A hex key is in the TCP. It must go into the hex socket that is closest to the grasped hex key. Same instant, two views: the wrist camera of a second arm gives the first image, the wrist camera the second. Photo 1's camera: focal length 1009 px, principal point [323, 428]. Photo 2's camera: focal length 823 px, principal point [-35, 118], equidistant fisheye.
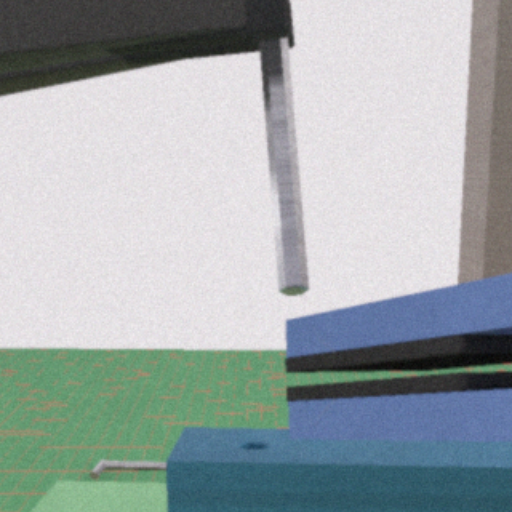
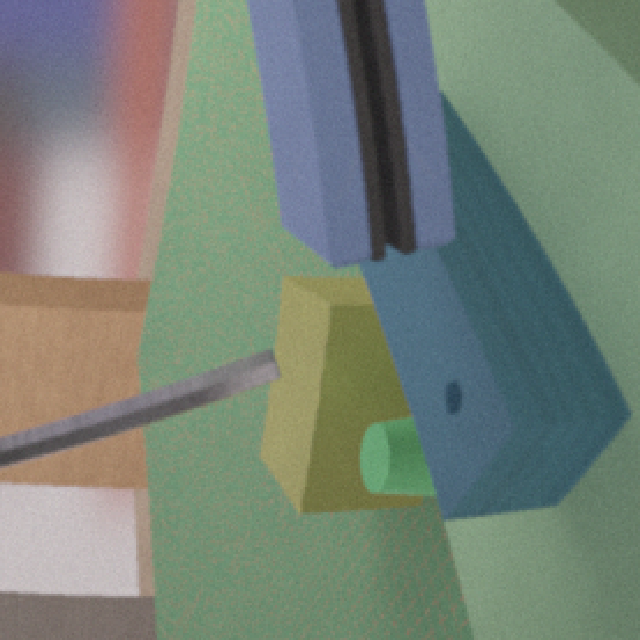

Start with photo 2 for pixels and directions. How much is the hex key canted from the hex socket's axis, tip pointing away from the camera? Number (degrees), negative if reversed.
-17
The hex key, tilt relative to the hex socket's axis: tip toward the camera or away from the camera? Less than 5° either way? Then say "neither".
Toward
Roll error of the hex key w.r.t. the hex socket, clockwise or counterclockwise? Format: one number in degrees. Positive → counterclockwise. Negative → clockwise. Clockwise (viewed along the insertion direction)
0
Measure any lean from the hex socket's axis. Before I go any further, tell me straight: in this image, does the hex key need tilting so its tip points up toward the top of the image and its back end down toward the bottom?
No
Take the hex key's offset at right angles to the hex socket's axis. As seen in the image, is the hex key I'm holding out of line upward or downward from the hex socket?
upward
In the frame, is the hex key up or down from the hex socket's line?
It's up from the line in the frame.
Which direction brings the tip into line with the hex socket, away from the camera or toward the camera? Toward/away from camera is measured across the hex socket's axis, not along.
Toward
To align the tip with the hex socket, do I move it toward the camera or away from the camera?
Toward
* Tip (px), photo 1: [294, 292]
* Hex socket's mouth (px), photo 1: [254, 445]
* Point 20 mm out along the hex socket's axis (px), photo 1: [254, 316]
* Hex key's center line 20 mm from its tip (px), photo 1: [283, 166]
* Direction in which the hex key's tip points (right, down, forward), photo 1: [0.08, 0.98, -0.19]
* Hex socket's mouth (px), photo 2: [452, 398]
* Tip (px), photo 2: [276, 363]
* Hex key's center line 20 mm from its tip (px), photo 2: [125, 415]
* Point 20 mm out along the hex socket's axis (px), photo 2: [311, 403]
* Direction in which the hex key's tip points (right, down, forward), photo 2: [0.91, -0.36, -0.22]
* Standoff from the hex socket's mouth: 23.7 mm
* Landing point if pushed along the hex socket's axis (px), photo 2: [441, 360]
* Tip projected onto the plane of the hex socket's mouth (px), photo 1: [292, 447]
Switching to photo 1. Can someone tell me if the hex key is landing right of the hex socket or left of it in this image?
It's landing right of it.
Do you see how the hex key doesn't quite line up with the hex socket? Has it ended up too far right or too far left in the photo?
It's ended up too far right.
